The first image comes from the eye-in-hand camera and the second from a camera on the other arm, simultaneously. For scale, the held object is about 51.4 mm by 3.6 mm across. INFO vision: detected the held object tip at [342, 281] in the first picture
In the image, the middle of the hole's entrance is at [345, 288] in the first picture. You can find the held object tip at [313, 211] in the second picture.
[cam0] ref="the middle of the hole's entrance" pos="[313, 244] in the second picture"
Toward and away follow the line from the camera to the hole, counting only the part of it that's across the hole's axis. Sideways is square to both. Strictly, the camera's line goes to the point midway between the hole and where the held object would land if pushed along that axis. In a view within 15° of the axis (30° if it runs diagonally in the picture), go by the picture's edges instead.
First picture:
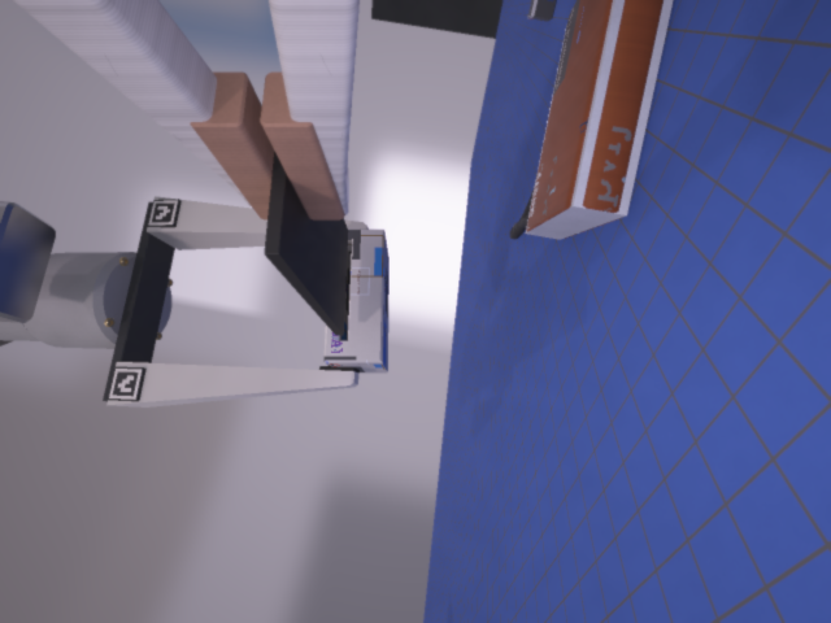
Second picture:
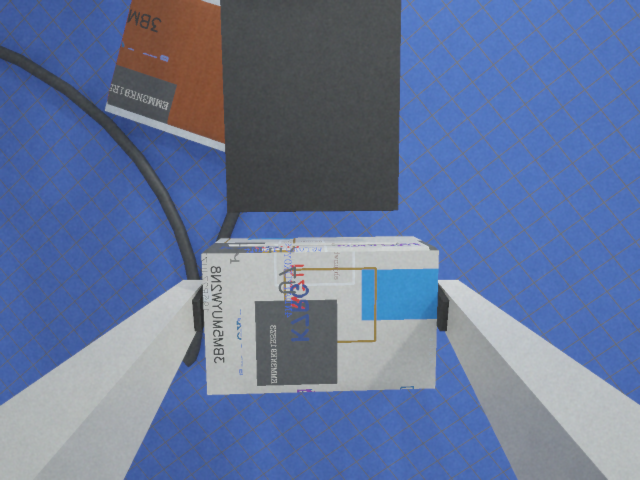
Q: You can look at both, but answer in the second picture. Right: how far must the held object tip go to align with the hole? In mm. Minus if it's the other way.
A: 0.0
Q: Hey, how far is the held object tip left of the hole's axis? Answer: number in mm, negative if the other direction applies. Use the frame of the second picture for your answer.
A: 0.0
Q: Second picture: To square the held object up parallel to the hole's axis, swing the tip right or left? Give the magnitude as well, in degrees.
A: 0 degrees
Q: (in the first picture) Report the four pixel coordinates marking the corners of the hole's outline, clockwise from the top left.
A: [343, 239], [352, 239], [347, 340], [339, 340]
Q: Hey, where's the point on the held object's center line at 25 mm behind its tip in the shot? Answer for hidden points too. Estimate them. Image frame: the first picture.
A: [332, 261]
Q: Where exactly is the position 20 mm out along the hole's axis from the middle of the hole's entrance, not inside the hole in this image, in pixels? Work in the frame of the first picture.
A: [338, 274]
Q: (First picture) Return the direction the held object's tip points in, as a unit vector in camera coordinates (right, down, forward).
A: [0.00, 0.26, 0.97]
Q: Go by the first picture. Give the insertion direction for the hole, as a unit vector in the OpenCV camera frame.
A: [0.00, 0.26, 0.97]
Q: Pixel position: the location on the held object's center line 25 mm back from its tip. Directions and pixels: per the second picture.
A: [312, 127]
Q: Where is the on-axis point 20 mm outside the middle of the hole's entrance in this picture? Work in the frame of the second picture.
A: [312, 178]
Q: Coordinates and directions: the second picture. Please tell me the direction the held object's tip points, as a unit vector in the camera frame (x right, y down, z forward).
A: [0.01, 0.99, 0.13]
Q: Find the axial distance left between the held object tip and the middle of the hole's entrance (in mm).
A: 10.2
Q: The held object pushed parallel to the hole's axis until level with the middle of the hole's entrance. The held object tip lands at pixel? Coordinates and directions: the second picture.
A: [313, 244]
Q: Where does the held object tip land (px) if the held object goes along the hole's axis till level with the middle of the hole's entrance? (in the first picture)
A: [345, 288]
